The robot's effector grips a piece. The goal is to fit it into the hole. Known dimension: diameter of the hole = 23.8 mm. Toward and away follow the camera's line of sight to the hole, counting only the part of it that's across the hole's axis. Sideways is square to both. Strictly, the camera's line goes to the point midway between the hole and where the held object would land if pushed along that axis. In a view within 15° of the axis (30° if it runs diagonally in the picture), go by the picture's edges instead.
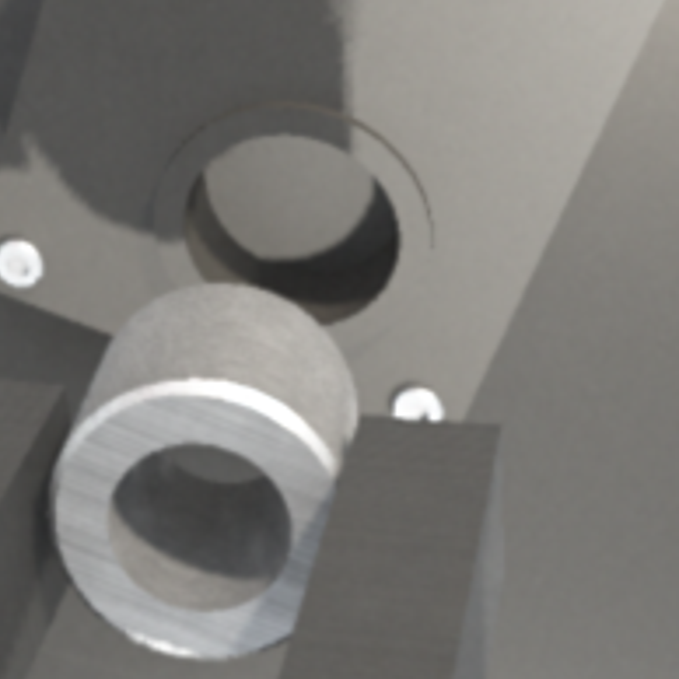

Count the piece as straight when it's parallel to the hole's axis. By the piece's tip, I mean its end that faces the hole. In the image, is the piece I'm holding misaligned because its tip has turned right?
No

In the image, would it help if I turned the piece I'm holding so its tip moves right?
Yes

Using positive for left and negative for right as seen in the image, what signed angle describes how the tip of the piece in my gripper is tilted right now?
1.6°

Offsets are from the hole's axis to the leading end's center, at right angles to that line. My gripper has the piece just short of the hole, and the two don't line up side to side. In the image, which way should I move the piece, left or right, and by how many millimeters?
Right, 1.3 mm

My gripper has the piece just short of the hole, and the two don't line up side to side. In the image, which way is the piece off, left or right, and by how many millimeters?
Left, 1.3 mm

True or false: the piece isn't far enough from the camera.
True

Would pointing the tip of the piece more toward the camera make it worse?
No

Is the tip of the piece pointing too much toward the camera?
No

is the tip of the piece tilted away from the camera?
yes
